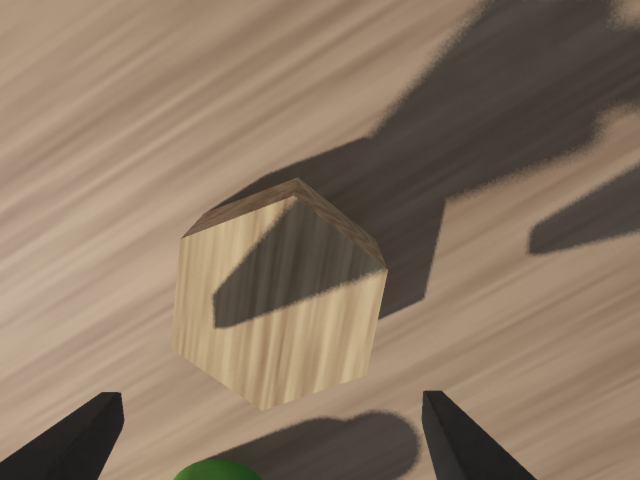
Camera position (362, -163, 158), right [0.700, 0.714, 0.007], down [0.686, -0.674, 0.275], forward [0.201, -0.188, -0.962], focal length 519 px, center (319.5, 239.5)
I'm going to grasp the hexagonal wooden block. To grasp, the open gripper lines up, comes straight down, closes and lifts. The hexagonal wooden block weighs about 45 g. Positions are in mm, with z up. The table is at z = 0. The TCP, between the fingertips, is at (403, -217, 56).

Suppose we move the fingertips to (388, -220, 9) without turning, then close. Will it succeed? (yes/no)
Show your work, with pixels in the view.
Open fingertips: (135, 291) and (353, 290)
Their height above the table: 9 mm
Way in: a finger hits the hexagonal wooden block at (359, 304).
Answer: no

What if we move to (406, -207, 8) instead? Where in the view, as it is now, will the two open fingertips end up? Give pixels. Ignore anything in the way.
(207, 301) and (423, 300)

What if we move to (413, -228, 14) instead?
(174, 367) and (390, 366)
